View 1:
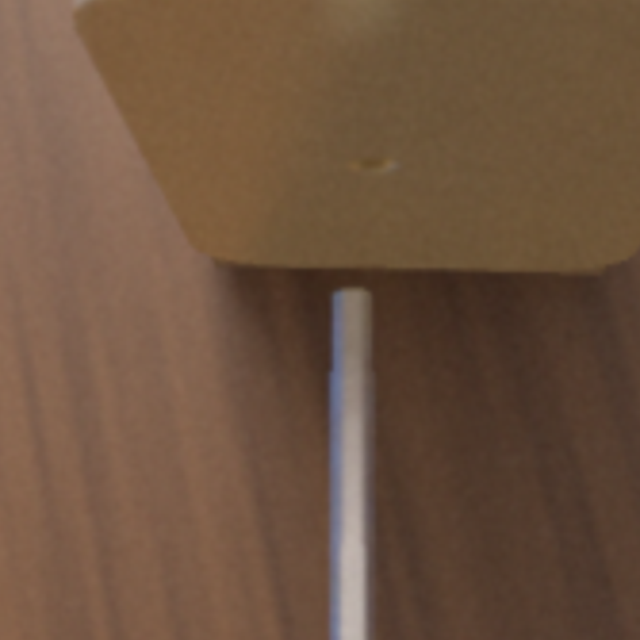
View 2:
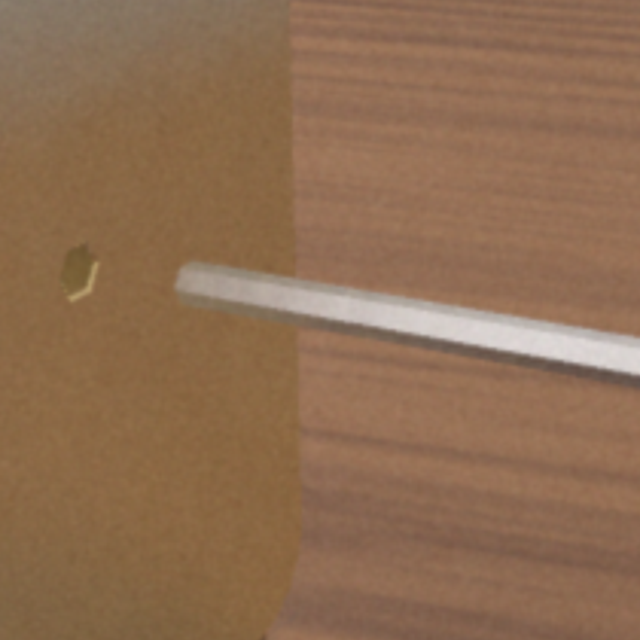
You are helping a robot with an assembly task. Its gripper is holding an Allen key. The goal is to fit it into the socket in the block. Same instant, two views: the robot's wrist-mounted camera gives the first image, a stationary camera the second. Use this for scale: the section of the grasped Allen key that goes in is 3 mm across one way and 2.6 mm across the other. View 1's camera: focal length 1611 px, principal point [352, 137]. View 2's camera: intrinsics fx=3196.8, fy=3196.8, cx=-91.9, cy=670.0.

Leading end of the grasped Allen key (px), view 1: [352, 293]
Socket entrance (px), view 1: [372, 165]
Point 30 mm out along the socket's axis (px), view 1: [364, 557]
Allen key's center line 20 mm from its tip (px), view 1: [352, 564]
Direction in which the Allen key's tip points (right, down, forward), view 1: [0.00, -0.94, 0.33]
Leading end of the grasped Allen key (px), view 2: [186, 282]
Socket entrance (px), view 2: [78, 271]
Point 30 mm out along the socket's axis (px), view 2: [436, 363]
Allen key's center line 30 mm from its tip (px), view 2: [575, 352]
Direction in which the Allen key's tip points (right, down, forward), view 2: [-0.75, -0.22, 0.63]
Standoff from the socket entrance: 0.0106 m
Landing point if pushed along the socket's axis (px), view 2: [65, 252]
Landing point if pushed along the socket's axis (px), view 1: [355, 158]

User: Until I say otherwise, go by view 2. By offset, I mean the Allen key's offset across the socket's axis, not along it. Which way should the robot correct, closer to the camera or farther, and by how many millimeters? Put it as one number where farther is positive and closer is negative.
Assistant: +2.0 mm

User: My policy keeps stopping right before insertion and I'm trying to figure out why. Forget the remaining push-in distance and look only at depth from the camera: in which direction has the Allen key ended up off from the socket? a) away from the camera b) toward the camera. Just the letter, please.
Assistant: b

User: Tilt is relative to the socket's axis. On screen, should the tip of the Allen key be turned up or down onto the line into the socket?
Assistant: up

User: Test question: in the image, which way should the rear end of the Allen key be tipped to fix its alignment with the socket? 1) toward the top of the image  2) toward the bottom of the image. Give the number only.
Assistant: 2
